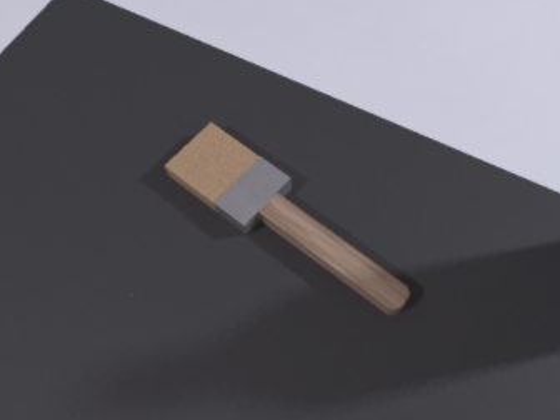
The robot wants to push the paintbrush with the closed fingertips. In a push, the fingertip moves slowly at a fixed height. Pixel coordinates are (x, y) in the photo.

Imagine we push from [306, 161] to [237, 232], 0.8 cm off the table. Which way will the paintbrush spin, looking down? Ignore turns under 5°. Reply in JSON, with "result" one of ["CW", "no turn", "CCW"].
{"result": "CCW"}
